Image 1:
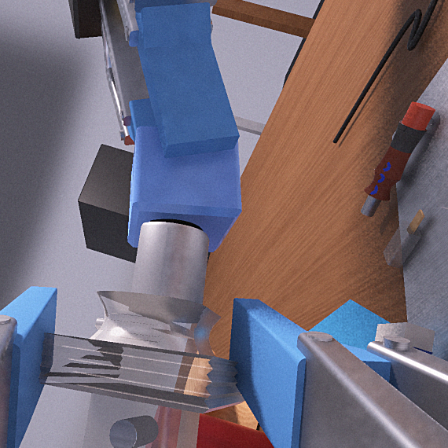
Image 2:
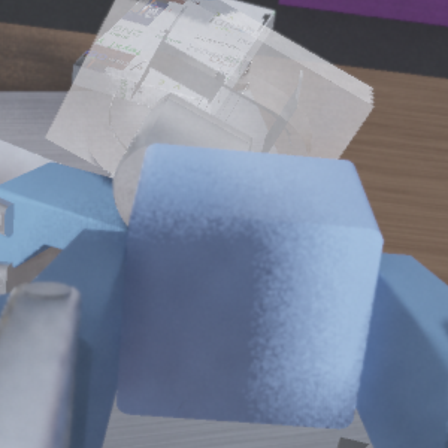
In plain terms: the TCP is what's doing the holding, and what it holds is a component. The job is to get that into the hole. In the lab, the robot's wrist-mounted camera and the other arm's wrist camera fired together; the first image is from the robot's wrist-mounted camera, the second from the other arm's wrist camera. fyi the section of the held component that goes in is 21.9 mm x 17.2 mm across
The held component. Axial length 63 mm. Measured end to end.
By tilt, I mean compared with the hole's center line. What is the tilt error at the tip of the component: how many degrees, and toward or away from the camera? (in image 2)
5° away from the camera
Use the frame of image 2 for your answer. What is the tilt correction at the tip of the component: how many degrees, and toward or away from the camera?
5° toward the camera
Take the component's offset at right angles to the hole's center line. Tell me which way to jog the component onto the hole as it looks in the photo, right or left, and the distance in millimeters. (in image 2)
Right, 12 millimeters
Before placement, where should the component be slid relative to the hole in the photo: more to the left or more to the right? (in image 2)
It should be slid more to the right.
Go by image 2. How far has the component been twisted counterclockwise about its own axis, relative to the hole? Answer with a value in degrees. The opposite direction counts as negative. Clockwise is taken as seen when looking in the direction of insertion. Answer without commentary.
+23
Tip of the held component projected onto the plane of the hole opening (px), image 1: (172, 217)
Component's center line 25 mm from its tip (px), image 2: (198, 138)
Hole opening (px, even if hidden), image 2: (245, 216)
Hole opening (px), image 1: (168, 233)
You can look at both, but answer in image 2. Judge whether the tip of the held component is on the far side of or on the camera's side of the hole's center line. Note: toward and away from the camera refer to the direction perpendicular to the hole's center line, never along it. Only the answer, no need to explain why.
Camera's side
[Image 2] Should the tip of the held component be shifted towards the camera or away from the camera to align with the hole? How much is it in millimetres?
Away, 1 mm
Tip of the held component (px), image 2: (173, 197)
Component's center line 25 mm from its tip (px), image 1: (160, 320)
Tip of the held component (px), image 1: (172, 232)
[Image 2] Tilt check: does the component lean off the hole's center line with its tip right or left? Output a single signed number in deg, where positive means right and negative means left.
-8
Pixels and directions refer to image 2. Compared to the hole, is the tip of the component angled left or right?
Left.
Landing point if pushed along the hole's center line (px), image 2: (171, 208)
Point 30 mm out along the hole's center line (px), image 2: (241, 154)
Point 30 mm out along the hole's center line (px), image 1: (166, 328)
